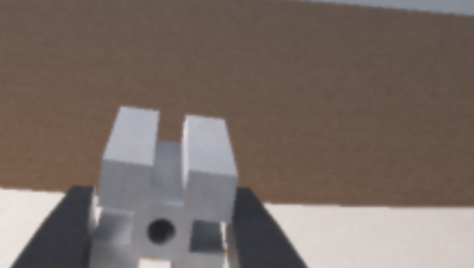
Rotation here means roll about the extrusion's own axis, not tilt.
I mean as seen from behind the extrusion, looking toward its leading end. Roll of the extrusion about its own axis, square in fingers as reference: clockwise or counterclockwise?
clockwise
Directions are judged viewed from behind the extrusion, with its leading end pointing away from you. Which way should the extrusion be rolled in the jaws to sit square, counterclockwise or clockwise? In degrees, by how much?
6.8° counterclockwise
